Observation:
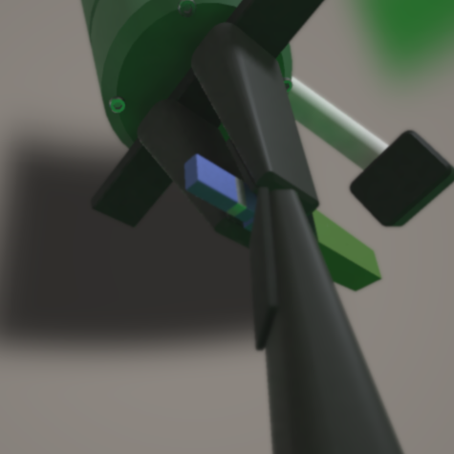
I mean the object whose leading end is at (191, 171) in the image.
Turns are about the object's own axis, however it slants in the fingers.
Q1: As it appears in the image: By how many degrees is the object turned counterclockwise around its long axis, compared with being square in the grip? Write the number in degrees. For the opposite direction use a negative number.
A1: -16
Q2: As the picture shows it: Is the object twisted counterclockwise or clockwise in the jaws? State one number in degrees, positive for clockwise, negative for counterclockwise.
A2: 16
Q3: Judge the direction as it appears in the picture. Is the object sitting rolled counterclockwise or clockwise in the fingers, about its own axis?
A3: Clockwise
